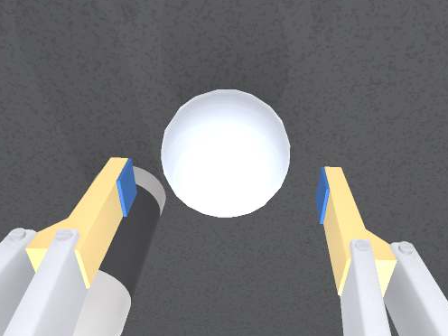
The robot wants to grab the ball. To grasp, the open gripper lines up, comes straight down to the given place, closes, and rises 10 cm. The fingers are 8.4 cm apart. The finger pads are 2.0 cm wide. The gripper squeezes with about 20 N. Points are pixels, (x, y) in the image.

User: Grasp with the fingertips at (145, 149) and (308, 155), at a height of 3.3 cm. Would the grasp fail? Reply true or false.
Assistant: false
